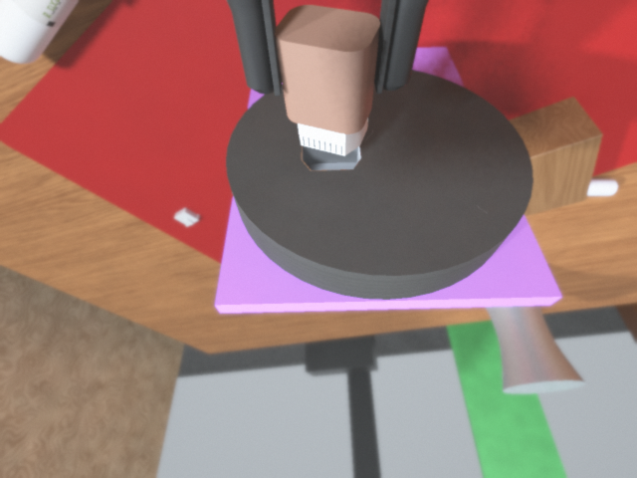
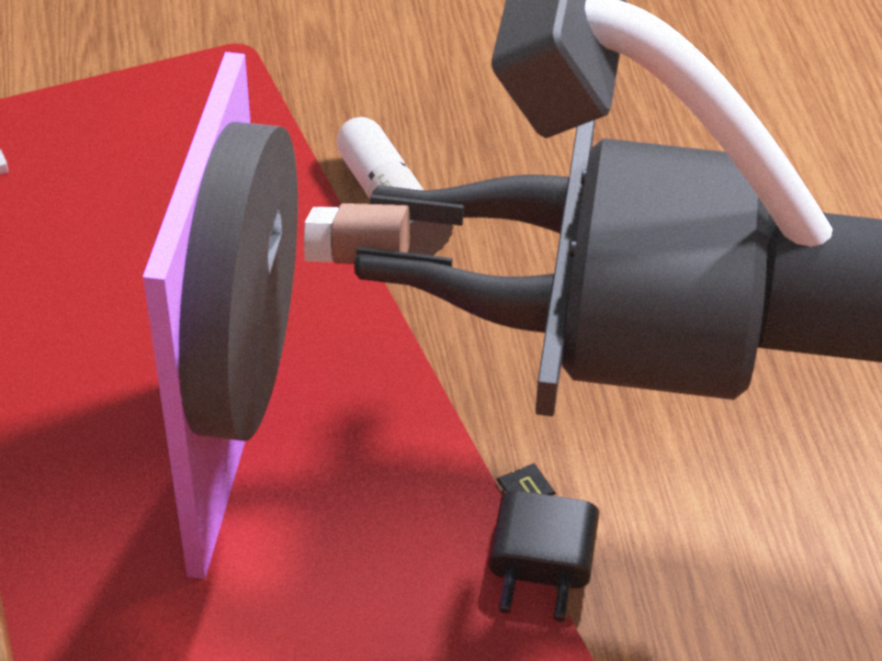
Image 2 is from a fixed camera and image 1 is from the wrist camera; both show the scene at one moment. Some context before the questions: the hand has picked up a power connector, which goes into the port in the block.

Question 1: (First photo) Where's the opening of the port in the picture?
(331, 156)
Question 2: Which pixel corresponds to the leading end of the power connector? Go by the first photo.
(330, 136)
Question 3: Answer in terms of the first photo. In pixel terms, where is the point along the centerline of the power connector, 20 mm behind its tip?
(328, 76)
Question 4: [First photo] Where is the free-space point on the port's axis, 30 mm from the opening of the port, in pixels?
(332, 70)
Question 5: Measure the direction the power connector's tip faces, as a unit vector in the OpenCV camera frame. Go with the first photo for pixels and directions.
[0.05, 0.49, 0.87]
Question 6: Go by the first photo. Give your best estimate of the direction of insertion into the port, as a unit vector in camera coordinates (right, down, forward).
[0.02, 0.56, 0.83]
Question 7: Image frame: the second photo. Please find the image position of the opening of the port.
(274, 239)
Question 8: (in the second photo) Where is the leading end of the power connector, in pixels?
(309, 232)
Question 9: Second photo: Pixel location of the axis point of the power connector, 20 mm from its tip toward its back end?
(369, 234)
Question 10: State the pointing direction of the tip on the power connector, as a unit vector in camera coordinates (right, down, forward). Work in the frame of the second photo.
[-0.99, -0.04, 0.12]
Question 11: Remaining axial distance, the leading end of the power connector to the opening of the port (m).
0.012 m
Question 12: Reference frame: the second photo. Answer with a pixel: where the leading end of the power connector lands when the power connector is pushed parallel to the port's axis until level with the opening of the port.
(274, 228)
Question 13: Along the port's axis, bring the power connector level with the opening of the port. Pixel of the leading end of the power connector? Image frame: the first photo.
(329, 165)
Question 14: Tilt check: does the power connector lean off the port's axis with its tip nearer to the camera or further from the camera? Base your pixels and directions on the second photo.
Further
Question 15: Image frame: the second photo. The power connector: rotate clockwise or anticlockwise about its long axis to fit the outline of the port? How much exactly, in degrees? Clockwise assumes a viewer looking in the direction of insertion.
22.4° anticlockwise
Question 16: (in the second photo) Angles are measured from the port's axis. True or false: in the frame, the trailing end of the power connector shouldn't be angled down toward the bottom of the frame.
False
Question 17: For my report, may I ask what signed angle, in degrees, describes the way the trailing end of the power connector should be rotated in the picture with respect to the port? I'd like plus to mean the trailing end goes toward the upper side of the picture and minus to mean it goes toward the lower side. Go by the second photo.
-4.6°
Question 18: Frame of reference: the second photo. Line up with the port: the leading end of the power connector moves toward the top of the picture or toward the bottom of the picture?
Down
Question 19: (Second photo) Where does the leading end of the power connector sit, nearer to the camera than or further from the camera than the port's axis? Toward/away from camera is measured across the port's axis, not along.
Nearer
